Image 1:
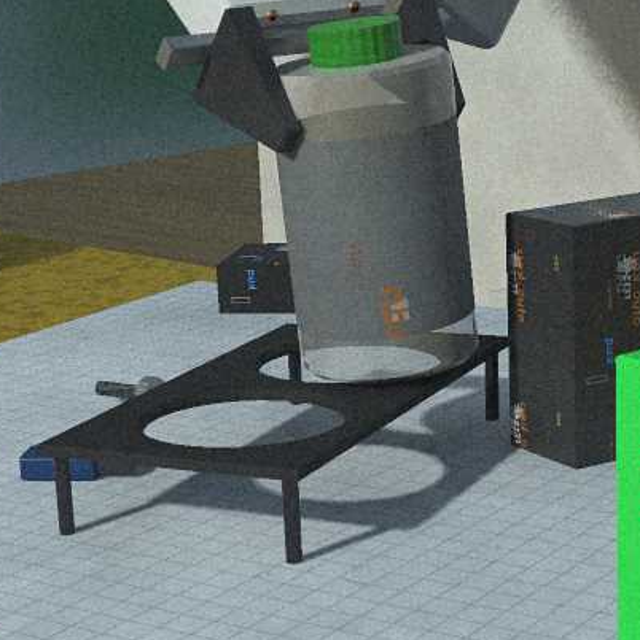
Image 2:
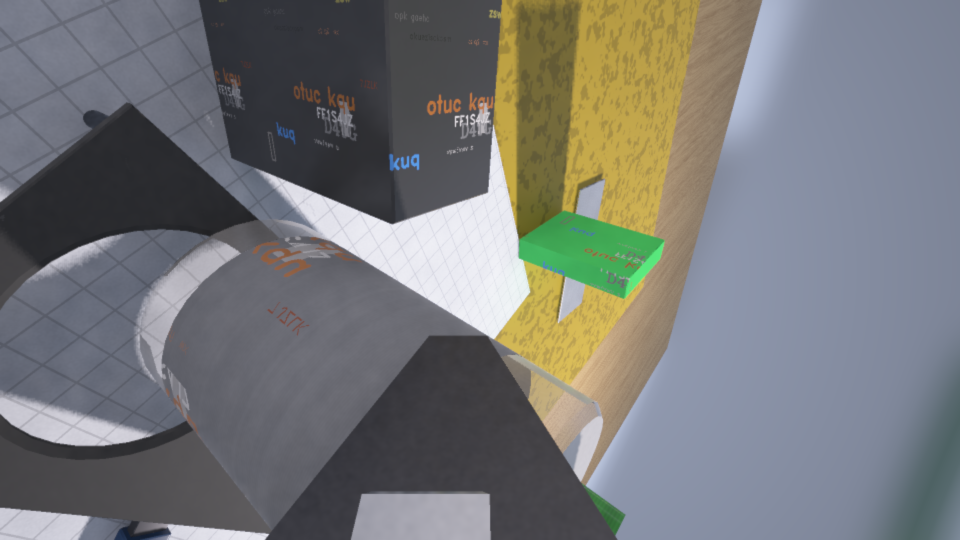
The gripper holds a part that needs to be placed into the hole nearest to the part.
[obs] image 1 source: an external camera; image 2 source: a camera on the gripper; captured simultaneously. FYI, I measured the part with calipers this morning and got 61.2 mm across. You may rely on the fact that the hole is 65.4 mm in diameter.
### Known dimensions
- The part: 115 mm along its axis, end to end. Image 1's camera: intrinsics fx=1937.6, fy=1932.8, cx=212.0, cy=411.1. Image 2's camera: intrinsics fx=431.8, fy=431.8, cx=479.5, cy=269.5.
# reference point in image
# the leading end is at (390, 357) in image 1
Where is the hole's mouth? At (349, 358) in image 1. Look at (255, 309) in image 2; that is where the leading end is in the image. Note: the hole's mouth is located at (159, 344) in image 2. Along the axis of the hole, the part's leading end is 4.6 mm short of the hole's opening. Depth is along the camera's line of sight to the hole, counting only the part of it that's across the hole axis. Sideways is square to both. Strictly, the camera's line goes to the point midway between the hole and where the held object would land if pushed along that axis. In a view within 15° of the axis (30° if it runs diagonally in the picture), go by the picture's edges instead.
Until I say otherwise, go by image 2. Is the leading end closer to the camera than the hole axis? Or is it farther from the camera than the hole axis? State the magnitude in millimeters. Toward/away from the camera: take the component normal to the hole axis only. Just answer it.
8.5 mm farther

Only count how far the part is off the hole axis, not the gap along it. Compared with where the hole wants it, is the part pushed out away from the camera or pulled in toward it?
Pushed out

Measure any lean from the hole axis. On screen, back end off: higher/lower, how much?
Lower, 2°
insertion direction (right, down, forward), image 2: [-0.78, -0.33, 0.53]
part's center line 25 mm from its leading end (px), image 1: (382, 288)
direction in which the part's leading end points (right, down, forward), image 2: [-0.78, -0.40, 0.49]
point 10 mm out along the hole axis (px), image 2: (173, 359)
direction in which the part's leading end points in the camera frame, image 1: [0.13, 0.94, 0.30]
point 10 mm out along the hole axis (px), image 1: (348, 330)

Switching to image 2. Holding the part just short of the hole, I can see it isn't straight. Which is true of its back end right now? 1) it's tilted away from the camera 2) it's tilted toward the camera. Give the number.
1

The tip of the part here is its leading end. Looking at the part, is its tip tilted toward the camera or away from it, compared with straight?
toward
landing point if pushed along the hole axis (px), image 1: (390, 370)
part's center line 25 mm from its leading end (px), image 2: (301, 349)
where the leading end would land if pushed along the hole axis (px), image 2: (248, 304)

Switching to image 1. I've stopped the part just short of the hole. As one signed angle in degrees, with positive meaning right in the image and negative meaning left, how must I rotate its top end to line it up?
4°

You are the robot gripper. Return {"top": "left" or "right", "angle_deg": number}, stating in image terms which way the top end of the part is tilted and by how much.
{"top": "left", "angle_deg": 4}

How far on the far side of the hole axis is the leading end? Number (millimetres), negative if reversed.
-20.5

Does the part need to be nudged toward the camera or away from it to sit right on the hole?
Away from it
